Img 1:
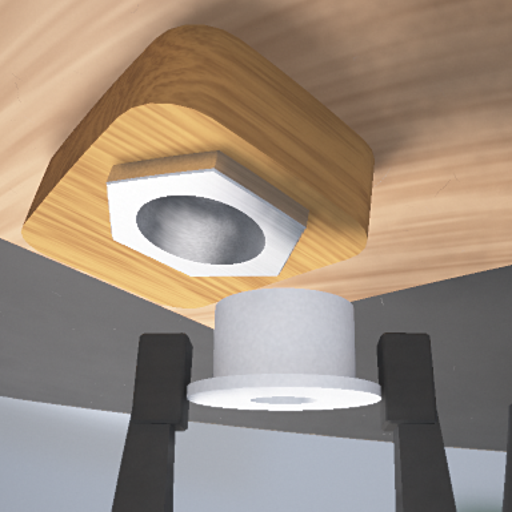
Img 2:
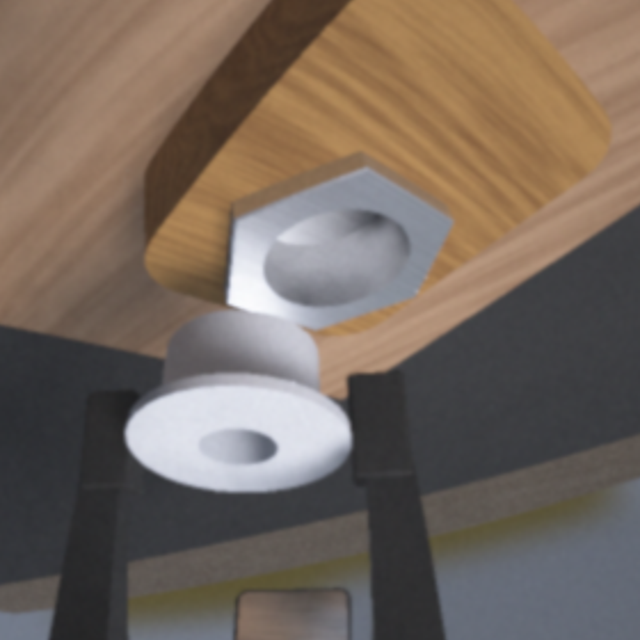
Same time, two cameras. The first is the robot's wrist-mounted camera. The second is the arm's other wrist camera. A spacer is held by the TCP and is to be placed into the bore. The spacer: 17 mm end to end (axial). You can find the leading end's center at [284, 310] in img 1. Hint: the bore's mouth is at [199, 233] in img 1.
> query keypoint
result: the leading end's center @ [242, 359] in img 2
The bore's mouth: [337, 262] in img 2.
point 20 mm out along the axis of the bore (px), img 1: [178, 322]
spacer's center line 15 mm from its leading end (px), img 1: [284, 389]
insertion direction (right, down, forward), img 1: [0.14, -0.95, 0.26]
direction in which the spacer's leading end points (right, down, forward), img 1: [0.00, -0.99, 0.15]
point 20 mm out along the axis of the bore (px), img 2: [362, 355]
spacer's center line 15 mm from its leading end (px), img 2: [238, 436]
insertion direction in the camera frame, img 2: [-0.13, -0.91, 0.39]
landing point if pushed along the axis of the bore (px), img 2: [232, 288]
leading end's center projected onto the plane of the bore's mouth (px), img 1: [295, 240]
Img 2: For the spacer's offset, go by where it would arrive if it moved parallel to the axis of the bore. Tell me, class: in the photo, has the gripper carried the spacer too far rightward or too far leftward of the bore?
It has carried it too far leftward.
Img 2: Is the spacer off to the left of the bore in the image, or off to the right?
It's off to the left.
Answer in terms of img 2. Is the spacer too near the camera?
No
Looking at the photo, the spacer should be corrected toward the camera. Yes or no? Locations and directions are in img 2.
Yes
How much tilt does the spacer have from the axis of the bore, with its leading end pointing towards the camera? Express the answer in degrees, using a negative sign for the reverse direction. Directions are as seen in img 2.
-7
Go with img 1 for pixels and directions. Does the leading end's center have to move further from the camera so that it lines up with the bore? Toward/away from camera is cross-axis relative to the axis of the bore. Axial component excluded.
yes
